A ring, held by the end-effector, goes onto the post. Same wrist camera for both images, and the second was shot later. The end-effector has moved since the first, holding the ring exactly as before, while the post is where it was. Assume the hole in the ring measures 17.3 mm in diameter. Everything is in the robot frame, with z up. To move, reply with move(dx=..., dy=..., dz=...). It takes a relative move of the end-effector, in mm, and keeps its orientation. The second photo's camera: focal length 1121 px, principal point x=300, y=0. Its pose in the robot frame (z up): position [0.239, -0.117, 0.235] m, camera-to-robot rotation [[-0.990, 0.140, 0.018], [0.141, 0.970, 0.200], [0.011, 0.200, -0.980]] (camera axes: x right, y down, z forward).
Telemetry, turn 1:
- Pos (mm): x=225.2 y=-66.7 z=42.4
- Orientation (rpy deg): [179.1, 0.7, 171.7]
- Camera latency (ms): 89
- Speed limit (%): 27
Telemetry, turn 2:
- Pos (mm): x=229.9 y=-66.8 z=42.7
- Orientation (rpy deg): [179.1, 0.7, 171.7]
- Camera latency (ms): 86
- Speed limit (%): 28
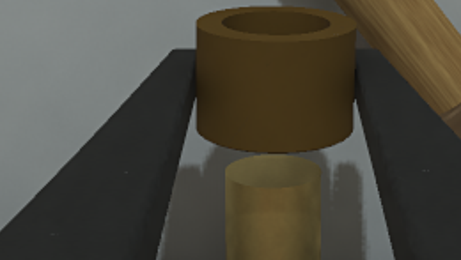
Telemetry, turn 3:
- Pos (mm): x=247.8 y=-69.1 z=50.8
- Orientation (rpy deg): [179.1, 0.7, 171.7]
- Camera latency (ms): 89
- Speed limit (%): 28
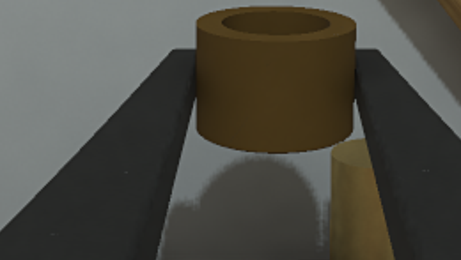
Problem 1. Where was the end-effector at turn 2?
x=229.9 y=-66.8 z=42.7
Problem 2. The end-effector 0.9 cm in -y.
move(dx=0.0, dy=-9.0, dz=0.0)
